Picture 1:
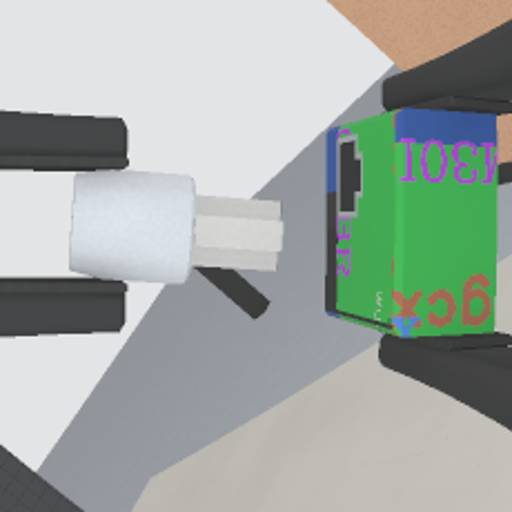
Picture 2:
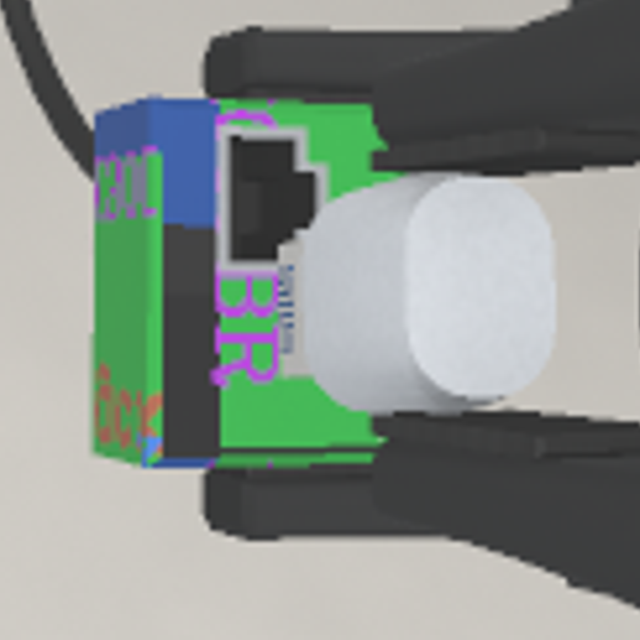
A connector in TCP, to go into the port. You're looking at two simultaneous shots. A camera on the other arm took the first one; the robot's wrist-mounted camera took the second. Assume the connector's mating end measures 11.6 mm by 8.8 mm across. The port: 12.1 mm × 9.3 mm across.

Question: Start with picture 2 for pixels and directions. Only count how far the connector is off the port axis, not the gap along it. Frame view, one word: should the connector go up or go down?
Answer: up
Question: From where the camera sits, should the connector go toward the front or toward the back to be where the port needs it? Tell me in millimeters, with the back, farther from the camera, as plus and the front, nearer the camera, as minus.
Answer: +1.1 mm
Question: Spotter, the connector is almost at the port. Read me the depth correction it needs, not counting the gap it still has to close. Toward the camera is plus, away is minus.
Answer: -1.1 mm
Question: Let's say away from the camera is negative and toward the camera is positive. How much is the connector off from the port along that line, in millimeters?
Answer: +1.1 mm
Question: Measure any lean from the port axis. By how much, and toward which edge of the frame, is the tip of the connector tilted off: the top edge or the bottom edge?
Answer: 4° toward the bottom edge
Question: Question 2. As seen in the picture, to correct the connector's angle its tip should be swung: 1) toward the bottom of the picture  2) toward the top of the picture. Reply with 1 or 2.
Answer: 2
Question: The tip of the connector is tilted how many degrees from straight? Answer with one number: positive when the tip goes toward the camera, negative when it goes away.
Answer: -3°
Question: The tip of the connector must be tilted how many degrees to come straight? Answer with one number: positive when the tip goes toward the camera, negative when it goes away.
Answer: +3°
